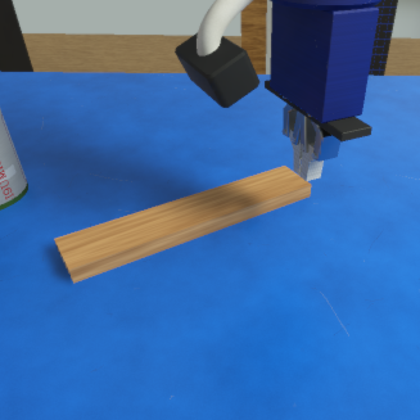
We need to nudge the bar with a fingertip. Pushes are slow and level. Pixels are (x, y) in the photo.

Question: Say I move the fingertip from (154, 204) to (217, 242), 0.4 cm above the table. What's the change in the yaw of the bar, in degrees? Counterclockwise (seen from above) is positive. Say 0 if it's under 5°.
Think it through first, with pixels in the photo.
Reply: In the photo, it goes mostly right.
The center of mass is at (195, 215).
The push's line passes below the center of mass.
Pushing right, below the center of mass, turns it counterclockwise.
Answer: 32
